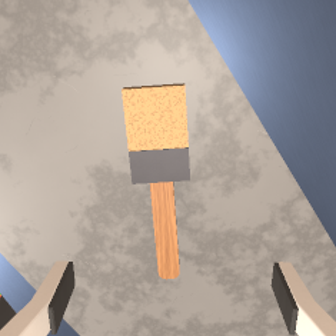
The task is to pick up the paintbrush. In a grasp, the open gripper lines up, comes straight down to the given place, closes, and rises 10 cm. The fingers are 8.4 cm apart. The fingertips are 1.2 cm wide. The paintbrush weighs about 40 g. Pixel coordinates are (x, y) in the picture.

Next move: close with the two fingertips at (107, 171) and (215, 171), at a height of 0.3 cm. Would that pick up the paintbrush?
Yes
